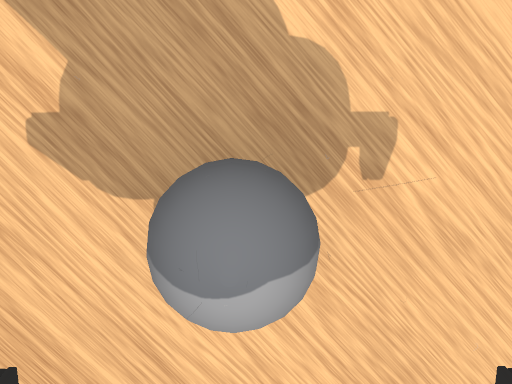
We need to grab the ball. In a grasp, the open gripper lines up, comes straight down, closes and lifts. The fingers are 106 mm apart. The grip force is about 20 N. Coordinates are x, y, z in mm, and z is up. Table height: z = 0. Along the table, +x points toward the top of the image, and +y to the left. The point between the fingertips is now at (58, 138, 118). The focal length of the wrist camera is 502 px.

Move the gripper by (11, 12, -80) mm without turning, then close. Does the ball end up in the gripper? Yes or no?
Yes

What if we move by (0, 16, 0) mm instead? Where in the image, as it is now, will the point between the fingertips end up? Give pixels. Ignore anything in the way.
(186, 379)

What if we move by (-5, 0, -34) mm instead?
(256, 325)
